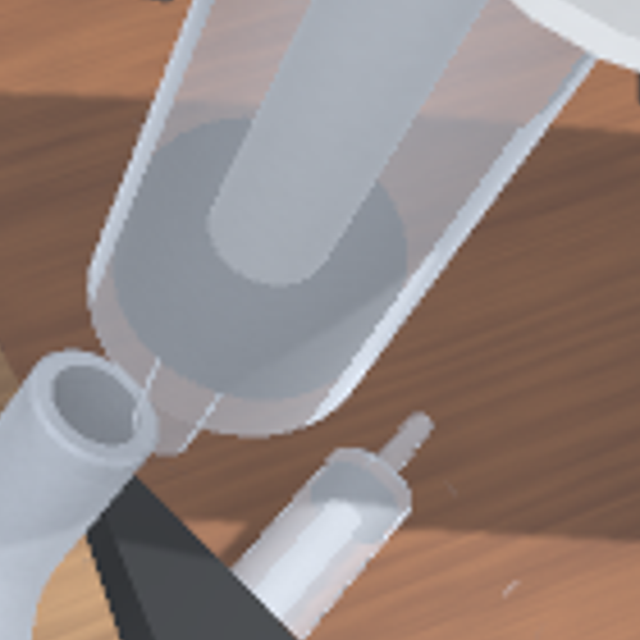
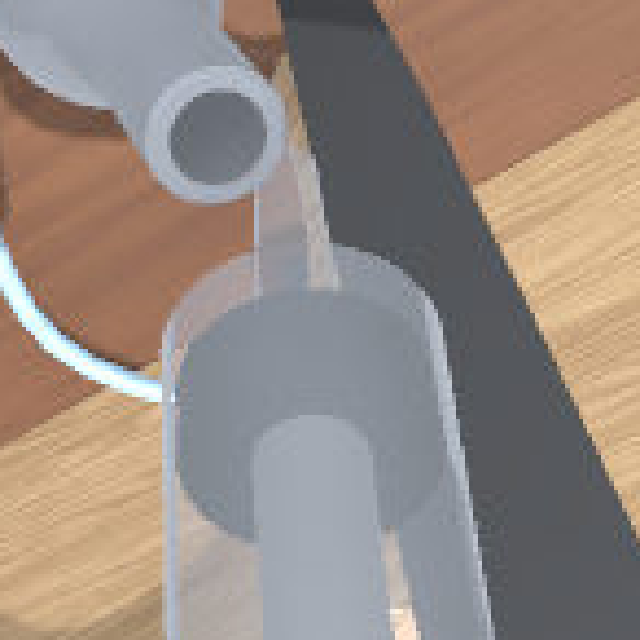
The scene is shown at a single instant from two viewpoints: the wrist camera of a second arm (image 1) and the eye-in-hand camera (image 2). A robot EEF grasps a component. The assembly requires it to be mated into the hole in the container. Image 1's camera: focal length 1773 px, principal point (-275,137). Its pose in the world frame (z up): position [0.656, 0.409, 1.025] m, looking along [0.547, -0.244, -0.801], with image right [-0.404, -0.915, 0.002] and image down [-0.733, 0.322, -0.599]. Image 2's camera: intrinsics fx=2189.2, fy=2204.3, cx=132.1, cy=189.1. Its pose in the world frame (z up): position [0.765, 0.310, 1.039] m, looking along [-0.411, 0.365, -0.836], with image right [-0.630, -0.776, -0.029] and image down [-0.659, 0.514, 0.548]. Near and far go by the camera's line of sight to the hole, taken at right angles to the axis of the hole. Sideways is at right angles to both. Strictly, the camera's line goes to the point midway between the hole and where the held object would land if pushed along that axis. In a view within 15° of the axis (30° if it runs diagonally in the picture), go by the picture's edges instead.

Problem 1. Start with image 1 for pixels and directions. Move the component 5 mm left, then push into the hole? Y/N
No. Tilt the component's back end 5° right and 19° farther from the camera, pivoting on its tip. Then make that move, and guide it straight in.

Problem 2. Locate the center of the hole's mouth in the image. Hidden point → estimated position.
(96,404)

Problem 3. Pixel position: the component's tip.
(162,427)

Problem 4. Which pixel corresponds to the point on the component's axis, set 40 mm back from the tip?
(330,119)

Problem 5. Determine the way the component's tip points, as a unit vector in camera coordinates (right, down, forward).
[-0.01, 0.54, 0.84]

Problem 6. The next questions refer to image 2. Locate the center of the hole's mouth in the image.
(218,137)

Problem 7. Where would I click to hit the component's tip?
(284,170)

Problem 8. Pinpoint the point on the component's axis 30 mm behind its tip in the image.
(313,480)

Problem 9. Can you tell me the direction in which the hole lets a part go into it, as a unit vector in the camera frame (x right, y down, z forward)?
[-0.22, -0.36, 0.91]

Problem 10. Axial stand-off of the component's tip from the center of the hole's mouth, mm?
2 mm

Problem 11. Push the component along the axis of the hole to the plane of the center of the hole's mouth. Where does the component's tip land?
(275,158)

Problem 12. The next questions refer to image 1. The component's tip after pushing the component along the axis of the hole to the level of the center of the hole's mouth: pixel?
(147,445)

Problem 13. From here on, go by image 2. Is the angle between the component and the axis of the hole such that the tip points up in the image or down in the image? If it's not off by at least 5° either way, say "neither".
Up

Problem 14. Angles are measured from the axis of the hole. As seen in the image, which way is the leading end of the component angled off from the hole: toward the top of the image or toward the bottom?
top
